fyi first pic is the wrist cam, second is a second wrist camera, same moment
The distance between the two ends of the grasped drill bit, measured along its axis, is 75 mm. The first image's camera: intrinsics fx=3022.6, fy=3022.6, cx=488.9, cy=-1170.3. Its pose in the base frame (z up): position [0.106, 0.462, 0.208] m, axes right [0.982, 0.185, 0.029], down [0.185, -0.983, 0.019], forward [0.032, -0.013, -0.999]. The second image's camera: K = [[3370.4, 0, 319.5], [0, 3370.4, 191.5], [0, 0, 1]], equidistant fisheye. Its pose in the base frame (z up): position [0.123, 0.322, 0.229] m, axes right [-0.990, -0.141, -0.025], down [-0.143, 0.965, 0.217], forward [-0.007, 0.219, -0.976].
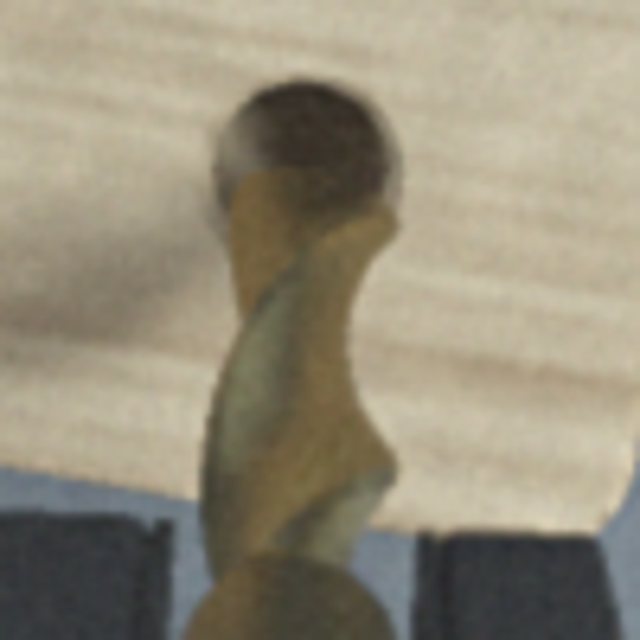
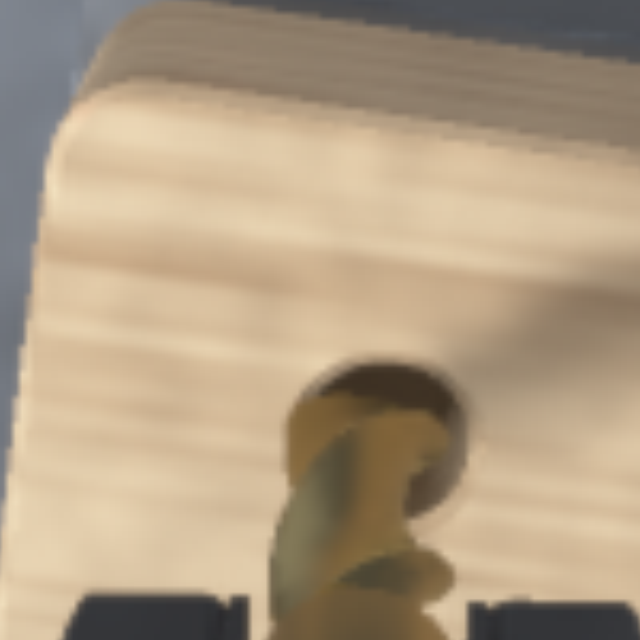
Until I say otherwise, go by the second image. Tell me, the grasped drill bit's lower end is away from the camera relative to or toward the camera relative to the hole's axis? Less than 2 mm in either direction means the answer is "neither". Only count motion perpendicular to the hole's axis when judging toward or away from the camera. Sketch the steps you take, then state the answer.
The second image: leading end at [367, 433], hole at [384, 447]
The first image: leading end at [316, 209], hole at [300, 175]
Let g be the gap along the axis, d the offset away from the second image's camera, and s the offset to the right in the second image
s ≈ -1.0 mm
In the second image it looks -0.9 mm out along the axis: 0.29 g + 0.96 d + 0.01 s = -0.9
In the first image it looks 1.7 mm out along the axis: 0.42 g - 0.91 d = 1.7
Solving: g = 1.2 mm, d = -1.3 mm
=> neither
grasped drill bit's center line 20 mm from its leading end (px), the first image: [305, 396]
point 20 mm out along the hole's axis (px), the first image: [287, 356]
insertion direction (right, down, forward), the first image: [-0.03, -0.02, 1.00]
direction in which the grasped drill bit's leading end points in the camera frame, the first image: [-0.03, -0.02, 1.00]
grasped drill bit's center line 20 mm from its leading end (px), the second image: [363, 538]
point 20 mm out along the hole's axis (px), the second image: [382, 554]
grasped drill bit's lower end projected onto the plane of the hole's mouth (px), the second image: [367, 426]
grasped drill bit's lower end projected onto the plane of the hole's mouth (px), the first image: [316, 198]

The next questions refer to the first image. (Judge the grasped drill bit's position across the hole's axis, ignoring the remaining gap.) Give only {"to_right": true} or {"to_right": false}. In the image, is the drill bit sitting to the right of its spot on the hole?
{"to_right": true}
